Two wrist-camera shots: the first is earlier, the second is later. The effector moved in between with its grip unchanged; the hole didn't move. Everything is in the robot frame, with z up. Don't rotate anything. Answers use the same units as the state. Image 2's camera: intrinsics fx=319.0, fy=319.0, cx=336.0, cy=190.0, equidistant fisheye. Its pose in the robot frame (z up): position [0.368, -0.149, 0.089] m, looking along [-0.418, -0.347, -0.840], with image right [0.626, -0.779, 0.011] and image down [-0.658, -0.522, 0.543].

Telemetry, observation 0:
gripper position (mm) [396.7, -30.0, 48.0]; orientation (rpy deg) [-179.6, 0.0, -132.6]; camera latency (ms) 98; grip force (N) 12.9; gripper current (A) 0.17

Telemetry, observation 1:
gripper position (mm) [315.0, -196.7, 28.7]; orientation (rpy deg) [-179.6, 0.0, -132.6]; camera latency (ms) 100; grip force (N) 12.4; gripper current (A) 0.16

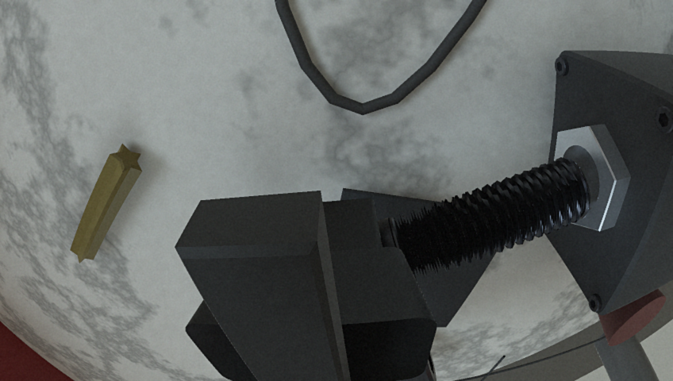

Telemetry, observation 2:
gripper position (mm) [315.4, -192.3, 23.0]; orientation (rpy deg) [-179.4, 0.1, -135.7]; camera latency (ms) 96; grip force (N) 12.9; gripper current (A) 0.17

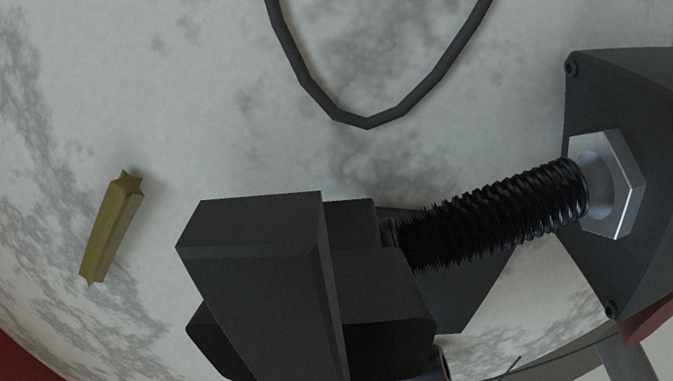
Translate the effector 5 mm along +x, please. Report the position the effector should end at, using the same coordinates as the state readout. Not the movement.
[320.4, -192.3, 23.0]
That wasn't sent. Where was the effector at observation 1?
[315.0, -196.7, 28.7]
